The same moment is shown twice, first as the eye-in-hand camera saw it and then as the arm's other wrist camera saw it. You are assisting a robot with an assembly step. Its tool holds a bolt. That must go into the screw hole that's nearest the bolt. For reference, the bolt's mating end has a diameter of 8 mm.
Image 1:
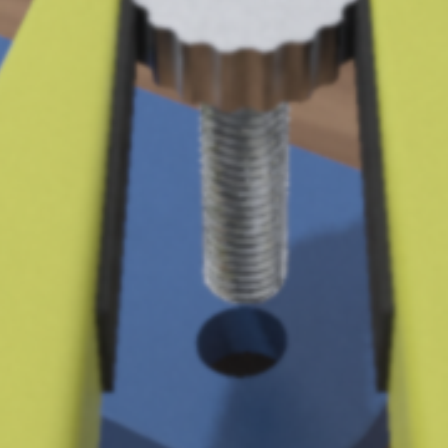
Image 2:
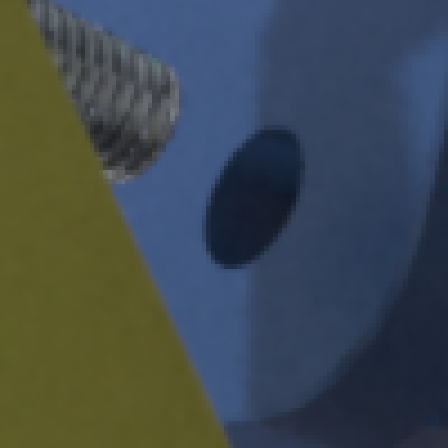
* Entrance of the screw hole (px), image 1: (241, 341)
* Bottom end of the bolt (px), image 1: (245, 274)
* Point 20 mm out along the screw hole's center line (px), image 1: (229, 193)
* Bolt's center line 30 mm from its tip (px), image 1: (244, 44)
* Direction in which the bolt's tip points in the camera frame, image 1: [0.00, 0.78, 0.62]
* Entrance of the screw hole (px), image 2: (252, 197)
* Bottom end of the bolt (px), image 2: (138, 123)
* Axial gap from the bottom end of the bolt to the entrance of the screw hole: 9.1 mm
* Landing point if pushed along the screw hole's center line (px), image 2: (261, 186)
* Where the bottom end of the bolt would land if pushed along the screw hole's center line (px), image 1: (250, 339)
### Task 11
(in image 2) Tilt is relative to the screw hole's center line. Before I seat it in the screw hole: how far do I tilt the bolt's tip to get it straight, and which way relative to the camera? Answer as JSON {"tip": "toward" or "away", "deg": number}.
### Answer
{"tip": "toward", "deg": 5}
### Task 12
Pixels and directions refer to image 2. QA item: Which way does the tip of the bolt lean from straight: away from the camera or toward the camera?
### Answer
The tip leans 5° away from the camera.
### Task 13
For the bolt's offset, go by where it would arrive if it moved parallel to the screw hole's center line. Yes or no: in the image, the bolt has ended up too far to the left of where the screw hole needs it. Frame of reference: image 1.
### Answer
No
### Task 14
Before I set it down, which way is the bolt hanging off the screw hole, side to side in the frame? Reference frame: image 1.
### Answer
Right
